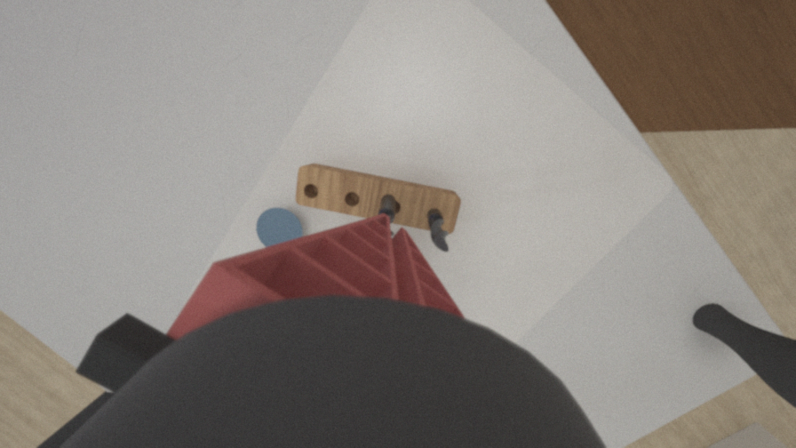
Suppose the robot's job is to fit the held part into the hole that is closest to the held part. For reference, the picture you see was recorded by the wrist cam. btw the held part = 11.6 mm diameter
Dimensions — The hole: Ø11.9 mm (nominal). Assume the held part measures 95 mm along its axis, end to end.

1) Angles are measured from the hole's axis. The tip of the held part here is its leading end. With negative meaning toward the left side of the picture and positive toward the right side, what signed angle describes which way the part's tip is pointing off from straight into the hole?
-3°
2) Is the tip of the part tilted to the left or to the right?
The tip is tilted to the left.
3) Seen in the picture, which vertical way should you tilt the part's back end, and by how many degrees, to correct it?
Up, 3°
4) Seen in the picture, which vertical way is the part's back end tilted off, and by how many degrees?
Down, 3°
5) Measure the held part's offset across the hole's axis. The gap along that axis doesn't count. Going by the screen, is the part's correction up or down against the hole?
The correction is down on the screen.
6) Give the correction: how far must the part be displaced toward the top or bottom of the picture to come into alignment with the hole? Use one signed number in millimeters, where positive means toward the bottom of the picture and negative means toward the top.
+5.6 mm
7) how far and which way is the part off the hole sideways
3.6 mm left
